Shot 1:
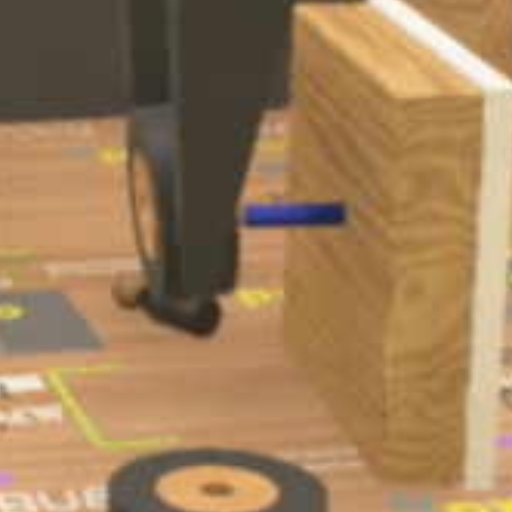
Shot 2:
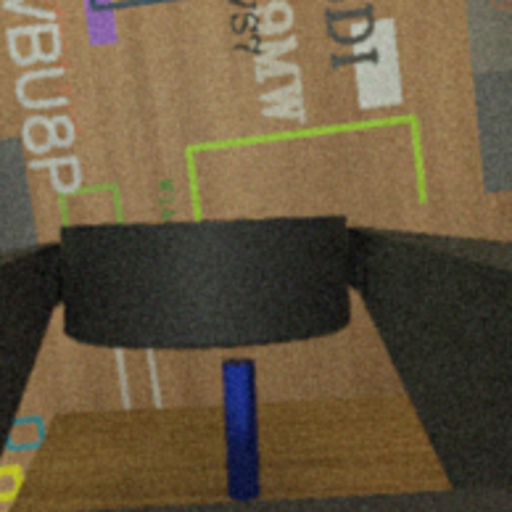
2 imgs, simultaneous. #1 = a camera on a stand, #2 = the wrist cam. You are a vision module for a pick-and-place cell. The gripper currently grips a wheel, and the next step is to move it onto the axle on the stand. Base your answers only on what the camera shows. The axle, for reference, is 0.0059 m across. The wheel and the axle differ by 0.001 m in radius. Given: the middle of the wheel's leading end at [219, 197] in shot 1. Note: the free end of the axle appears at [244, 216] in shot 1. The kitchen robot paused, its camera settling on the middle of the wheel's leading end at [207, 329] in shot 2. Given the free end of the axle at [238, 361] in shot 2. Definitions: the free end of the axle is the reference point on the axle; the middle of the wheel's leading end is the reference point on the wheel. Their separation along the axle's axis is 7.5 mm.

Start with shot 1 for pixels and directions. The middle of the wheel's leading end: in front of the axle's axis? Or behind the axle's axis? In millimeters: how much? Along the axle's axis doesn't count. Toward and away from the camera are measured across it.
in front, 6.8 mm
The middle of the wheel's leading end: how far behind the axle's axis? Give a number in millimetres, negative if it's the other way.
-6.8
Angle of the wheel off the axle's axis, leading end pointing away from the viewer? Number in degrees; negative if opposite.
-2
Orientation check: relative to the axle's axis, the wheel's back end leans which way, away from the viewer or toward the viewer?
away
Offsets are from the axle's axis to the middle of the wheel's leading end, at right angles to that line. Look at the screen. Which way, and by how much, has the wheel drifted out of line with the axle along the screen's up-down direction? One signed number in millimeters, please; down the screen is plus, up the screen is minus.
-4.9 mm
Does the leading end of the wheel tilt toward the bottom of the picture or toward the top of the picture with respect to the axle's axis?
up
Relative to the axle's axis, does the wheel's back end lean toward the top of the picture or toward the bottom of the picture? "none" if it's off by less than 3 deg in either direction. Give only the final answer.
down
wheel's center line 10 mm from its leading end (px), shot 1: [177, 202]
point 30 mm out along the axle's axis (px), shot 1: [120, 220]
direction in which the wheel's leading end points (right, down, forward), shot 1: [0.99, -0.12, 0.02]
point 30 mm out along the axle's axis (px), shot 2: [231, 188]
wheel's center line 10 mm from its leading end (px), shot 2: [205, 268]
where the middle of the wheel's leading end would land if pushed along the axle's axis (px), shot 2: [209, 373]
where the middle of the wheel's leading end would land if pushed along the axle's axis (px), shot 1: [250, 196]
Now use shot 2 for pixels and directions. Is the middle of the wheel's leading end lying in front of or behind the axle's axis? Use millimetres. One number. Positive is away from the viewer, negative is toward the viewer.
-6.8
